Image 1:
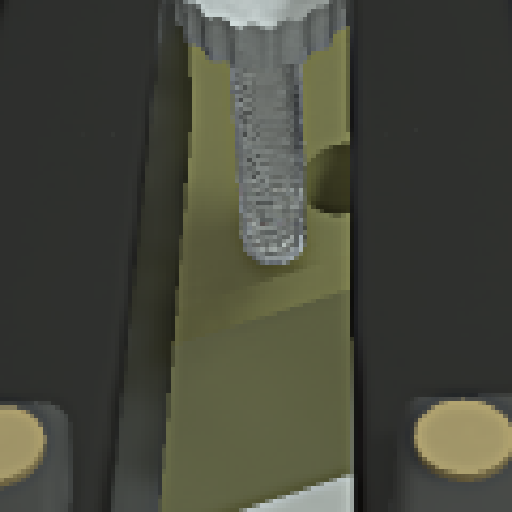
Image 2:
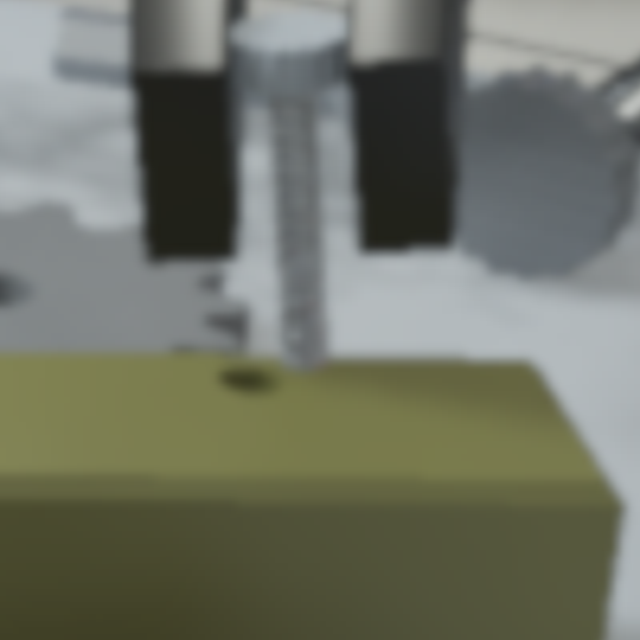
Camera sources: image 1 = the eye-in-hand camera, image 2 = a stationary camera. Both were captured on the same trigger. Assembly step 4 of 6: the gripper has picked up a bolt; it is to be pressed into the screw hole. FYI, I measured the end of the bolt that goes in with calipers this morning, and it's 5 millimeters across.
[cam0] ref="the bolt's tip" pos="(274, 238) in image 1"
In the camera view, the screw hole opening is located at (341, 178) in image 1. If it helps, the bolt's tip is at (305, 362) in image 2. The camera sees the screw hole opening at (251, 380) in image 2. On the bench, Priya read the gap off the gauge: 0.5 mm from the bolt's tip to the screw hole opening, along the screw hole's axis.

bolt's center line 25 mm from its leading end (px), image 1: (264, 42)
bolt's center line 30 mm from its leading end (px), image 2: (291, 76)
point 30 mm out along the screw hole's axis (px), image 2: (286, 97)
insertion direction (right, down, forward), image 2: [-0.03, 0.90, 0.43]
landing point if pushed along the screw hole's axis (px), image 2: (305, 366)
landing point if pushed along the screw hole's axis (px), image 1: (275, 242)
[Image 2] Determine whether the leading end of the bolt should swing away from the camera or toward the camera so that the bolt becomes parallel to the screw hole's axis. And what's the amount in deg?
away, 1°
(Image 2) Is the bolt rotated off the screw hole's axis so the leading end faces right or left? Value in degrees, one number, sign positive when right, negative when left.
9
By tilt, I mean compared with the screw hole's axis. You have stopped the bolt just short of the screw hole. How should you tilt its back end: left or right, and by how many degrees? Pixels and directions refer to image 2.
Right, 9°
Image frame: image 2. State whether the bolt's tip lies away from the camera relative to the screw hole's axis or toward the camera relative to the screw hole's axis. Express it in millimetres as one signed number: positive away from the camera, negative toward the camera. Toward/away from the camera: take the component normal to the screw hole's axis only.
5.2
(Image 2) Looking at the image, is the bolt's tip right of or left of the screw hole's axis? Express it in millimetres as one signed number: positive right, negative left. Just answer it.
5.0
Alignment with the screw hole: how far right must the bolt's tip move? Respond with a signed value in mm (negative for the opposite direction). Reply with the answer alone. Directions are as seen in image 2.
-5.0
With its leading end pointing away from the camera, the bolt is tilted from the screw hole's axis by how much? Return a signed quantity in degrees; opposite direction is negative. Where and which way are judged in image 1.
3
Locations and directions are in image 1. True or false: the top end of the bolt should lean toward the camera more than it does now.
False
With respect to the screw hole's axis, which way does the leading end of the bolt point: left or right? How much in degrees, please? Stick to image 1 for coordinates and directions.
left, 9°
